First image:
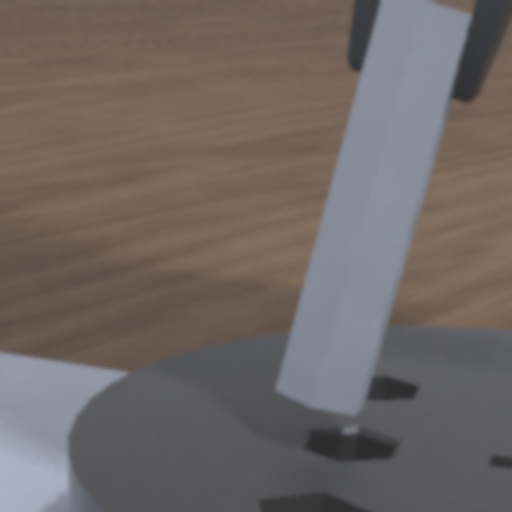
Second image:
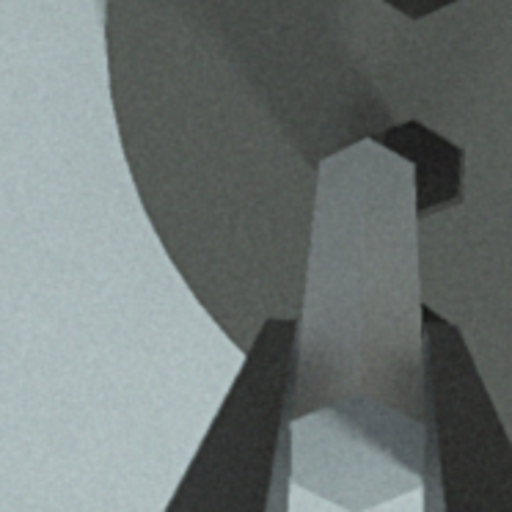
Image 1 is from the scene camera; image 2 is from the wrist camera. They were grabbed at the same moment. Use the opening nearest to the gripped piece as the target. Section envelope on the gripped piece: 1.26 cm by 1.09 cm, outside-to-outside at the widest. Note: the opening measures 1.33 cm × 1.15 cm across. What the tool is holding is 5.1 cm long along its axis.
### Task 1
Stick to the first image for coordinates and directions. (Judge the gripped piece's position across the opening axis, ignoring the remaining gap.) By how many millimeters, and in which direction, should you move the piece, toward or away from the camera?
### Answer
1.2 mm toward the camera
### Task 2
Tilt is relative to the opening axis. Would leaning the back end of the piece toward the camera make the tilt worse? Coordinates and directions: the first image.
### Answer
No
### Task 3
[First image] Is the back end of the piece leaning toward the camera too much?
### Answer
No
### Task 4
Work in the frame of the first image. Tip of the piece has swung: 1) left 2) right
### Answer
1
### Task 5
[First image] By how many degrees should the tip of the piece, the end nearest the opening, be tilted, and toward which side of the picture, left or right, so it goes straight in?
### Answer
12° to the right
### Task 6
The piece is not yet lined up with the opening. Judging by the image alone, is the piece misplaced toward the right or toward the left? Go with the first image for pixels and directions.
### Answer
Toward the left
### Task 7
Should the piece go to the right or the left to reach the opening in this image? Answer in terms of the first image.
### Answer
The right
